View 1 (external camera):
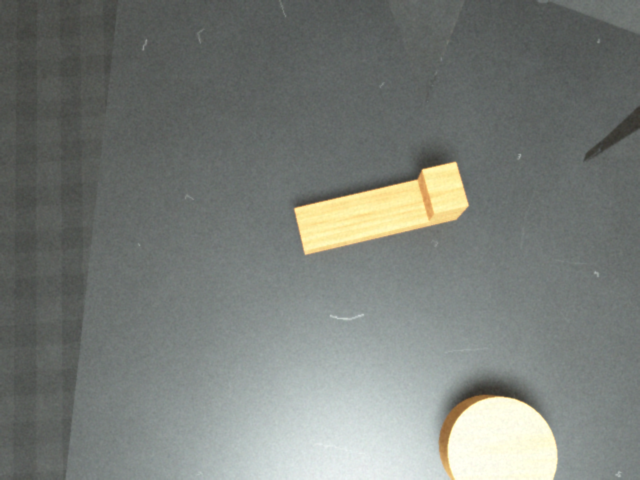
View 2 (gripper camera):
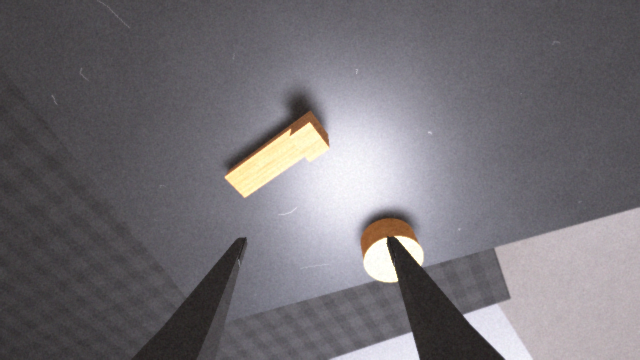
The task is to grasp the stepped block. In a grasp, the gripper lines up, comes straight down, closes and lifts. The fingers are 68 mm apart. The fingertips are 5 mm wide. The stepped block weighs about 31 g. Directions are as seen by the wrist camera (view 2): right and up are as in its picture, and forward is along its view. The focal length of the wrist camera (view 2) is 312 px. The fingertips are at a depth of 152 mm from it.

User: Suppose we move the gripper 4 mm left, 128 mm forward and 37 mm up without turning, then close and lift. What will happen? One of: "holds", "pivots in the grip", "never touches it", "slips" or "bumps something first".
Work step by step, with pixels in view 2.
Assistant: Open fingertips: (275, 171) and (351, 171)
Their height above the table: 24 mm
Way in: clear.
Between the pads: nothing. They close 10 mm short of it.
Answer: never touches it

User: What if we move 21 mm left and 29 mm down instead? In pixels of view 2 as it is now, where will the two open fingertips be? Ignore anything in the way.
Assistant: (203, 300) and (343, 298)

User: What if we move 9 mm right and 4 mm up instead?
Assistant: (264, 233) and (404, 232)

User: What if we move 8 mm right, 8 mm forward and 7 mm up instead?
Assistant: (266, 224) and (398, 224)

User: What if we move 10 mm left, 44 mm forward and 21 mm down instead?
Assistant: (246, 260) and (355, 259)

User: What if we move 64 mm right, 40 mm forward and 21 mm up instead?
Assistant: (365, 193) and (475, 193)

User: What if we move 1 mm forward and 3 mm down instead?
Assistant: (247, 246) and (386, 245)

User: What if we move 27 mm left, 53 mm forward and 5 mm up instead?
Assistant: (224, 217) and (328, 217)

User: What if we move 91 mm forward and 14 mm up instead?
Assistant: (274, 200) and (361, 199)
